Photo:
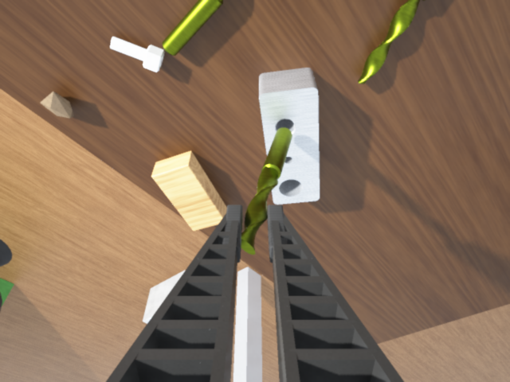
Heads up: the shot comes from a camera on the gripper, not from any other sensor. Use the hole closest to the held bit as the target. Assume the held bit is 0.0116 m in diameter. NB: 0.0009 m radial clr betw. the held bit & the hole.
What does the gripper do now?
Swing the held bit's back end 12° right and 7° to the far side, pivoting on its leading end. Move the held bit 1 mm right. Then guide it straight in.
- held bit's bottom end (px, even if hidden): (284, 134)
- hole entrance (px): (285, 127)
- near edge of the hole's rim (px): (284, 119)
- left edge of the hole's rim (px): (275, 128)
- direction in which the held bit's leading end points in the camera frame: [0.22, -0.60, 0.77]
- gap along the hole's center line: 8 mm
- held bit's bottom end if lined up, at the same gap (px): (286, 134)
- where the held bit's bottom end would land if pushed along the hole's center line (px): (283, 127)
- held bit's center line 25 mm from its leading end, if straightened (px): (286, 156)
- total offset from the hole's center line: 1 mm
